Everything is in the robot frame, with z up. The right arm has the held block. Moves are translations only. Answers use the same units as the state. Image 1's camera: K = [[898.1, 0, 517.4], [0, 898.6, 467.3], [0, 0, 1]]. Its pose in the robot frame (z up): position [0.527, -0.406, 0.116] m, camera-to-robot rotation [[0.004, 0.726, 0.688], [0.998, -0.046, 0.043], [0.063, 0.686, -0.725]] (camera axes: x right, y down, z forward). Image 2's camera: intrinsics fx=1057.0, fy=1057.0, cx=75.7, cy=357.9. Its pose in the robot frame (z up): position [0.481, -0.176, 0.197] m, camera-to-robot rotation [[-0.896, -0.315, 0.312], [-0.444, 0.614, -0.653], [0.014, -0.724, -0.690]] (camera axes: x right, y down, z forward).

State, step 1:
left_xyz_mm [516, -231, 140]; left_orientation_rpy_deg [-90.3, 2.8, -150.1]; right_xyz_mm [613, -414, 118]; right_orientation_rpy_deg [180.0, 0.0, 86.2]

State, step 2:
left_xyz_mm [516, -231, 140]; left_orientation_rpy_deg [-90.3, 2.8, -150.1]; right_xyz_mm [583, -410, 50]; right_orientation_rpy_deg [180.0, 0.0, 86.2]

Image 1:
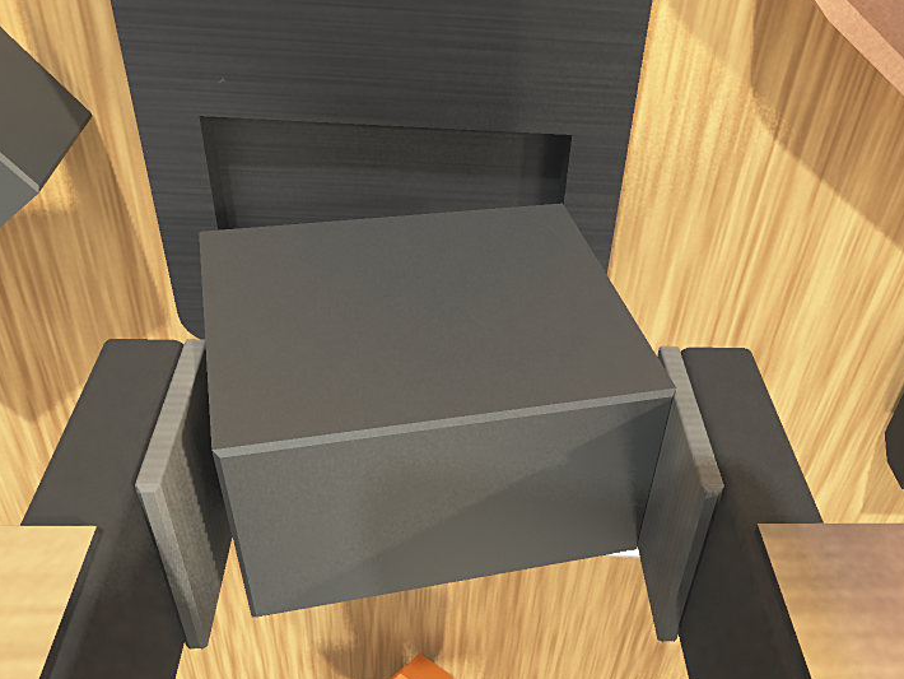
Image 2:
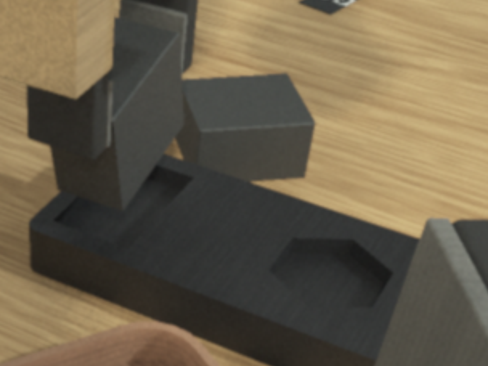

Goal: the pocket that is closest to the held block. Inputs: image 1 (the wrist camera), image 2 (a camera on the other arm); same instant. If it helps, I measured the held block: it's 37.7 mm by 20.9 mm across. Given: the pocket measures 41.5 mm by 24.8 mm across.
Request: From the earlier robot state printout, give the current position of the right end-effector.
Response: [583, -410, 50]
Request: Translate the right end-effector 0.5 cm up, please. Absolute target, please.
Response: [583, -410, 55]
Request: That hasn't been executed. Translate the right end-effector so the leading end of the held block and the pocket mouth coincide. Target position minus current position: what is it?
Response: [-2, 0, -14]
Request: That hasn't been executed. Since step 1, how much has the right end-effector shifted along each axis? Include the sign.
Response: [-30, 4, -68]
